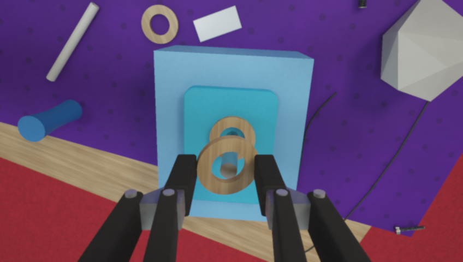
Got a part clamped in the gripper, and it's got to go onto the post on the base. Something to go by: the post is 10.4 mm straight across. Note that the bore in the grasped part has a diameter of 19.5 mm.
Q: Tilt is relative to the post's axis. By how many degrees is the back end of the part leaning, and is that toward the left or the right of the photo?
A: 17°, toward the right.

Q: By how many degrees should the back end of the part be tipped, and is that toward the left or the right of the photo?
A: 17°, toward the left.

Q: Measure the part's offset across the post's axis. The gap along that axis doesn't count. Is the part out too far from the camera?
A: No

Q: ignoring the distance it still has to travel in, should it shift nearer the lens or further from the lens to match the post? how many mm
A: further from the lens, 9 mm

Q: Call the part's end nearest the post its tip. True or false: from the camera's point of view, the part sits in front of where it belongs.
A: True

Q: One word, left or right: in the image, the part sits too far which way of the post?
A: left
